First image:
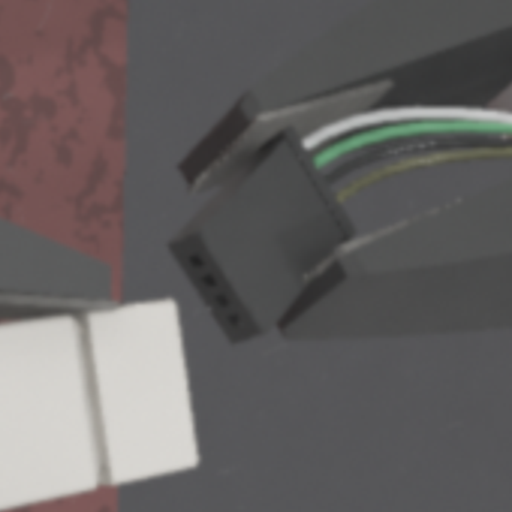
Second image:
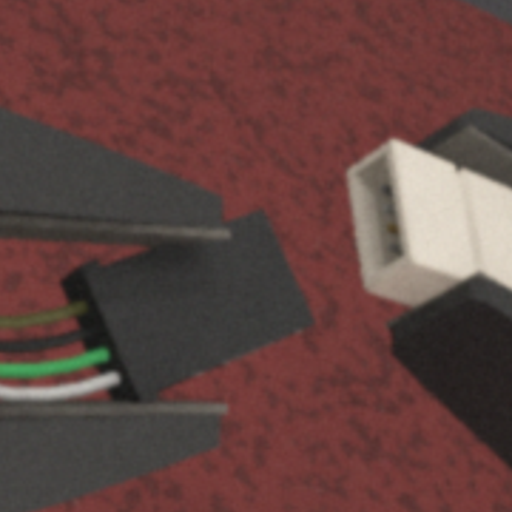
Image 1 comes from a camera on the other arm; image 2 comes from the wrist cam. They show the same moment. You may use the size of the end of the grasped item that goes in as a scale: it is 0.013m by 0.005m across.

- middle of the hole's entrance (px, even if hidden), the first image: [164, 384]
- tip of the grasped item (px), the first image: [215, 291]
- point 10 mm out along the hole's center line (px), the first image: [244, 369]
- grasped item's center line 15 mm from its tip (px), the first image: [277, 219]
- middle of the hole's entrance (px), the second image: [377, 213]
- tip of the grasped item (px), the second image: [279, 272]
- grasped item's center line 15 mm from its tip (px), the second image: [163, 317]
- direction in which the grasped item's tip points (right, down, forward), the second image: [0.80, -0.31, 0.52]
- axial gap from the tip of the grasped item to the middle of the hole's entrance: 11.4 mm
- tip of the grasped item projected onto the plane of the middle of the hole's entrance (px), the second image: [357, 297]
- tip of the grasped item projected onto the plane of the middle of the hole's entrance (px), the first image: [125, 303]
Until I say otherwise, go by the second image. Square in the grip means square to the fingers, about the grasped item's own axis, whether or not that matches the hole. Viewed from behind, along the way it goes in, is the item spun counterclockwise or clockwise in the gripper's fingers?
counterclockwise
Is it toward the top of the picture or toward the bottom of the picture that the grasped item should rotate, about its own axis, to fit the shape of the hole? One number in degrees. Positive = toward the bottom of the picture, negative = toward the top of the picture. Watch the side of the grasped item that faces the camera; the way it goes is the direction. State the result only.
-7
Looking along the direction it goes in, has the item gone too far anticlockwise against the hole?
No
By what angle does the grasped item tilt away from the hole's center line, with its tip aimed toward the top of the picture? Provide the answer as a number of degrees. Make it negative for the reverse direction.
31
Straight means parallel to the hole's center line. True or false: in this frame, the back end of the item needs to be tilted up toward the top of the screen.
True
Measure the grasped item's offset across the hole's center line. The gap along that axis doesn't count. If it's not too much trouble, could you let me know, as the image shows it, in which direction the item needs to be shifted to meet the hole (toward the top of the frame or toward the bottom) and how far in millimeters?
Toward the top of the frame, 9.3 mm
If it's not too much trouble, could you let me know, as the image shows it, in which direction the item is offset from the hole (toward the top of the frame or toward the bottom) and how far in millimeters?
Toward the bottom of the frame, 9.3 mm
